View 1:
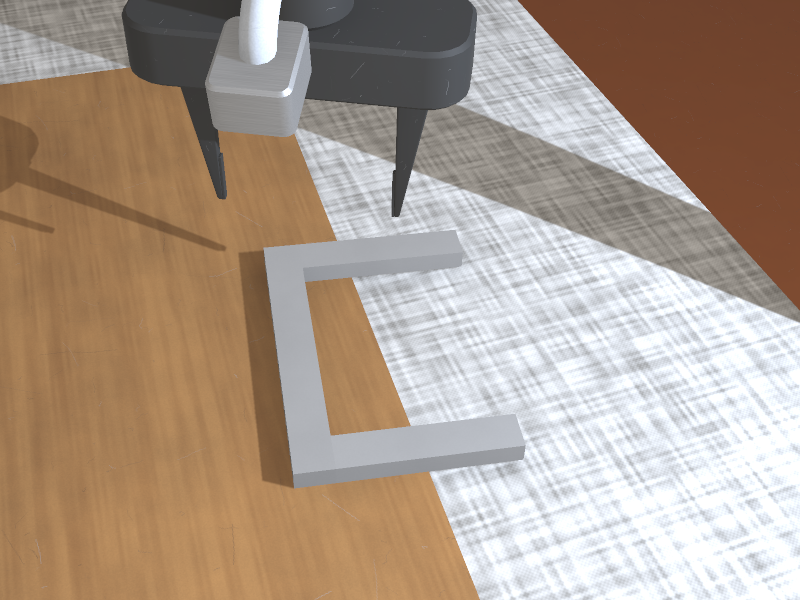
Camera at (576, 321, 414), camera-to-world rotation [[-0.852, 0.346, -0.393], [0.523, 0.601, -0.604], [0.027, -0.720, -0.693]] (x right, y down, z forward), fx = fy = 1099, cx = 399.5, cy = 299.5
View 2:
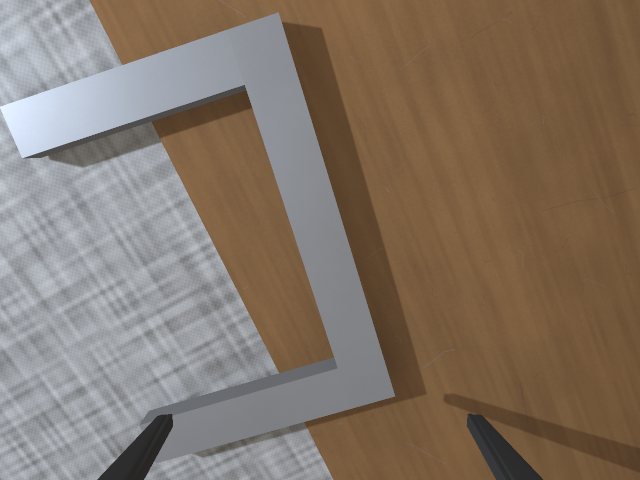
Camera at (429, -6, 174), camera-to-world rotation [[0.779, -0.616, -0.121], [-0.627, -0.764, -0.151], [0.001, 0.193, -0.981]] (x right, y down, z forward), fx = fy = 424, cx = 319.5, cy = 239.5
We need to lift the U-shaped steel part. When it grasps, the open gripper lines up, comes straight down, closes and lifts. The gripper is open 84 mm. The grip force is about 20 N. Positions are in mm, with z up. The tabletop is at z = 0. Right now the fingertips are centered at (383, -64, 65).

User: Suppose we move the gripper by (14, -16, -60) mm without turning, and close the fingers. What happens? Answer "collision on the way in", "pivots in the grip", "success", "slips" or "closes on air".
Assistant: pivots in the grip
